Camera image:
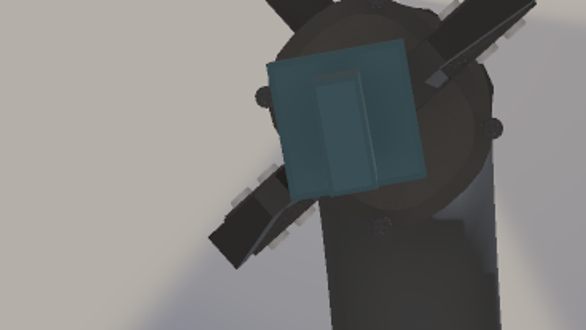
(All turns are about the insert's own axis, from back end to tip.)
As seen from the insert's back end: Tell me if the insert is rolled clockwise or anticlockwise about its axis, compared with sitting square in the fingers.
Anticlockwise
